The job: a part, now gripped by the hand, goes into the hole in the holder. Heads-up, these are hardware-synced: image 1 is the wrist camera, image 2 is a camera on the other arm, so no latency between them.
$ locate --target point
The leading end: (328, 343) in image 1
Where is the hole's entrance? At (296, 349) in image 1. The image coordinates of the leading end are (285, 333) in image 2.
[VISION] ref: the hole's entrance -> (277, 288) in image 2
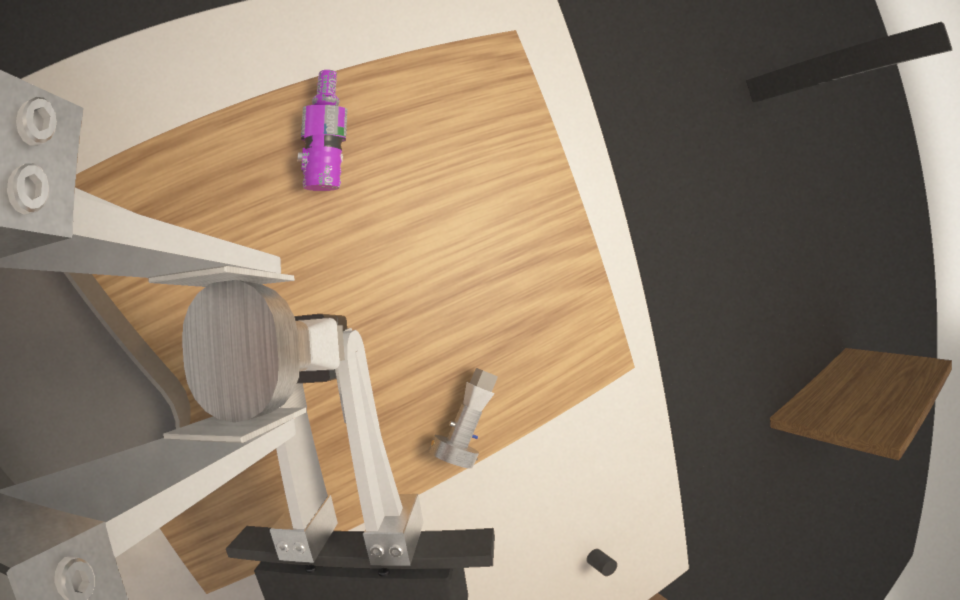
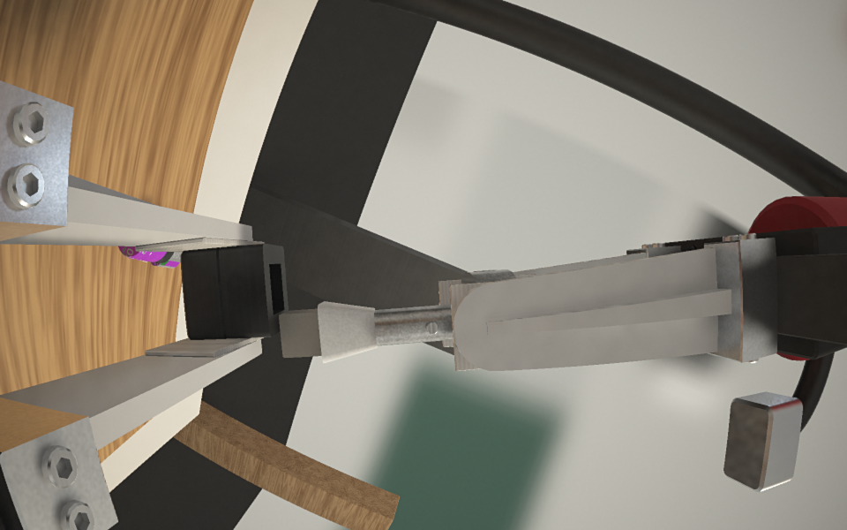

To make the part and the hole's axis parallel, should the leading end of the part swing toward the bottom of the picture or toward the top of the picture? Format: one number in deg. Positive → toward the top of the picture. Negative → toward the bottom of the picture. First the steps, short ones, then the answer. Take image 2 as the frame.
Leading end at (285, 333)
30 mm back along its center line: (385, 326)
If it were straight, that would be at (385, 326)
The difference has a component of 0.0 px toward the top of the picture
At about 3.41 px/mm, that's 0.0 / 3.41 = 0.0 mm
Its tail end leans asin(0.0 / 30) = 0° that way
So: 0

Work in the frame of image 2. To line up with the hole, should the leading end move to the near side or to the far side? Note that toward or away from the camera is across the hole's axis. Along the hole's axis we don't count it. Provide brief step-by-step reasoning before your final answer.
Image 2: leading end at (285, 333), hole at (277, 288)
Image 1: leading end at (328, 343), hole at (296, 349)
Let g be the gap along the axis, d the offset away from image 2's camera, and s the offset downward in image 2
s ≈ 13.4 mm
In image 2 it looks 1.3 mm out along the axis: 0.97 g + 0.25 d - 0.01 s = 1.3
In image 1 it looks -1.1 mm across the axis (down is positive): -0.99 d + 0.1 s = -1.1
Solving: g = 0.8 mm, d = 2.5 mm
So: Near side
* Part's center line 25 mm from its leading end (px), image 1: (299, 346)
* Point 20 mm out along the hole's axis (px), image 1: (271, 352)
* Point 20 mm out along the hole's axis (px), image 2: (344, 283)
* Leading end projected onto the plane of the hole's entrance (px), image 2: (282, 333)
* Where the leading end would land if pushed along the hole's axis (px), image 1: (329, 343)
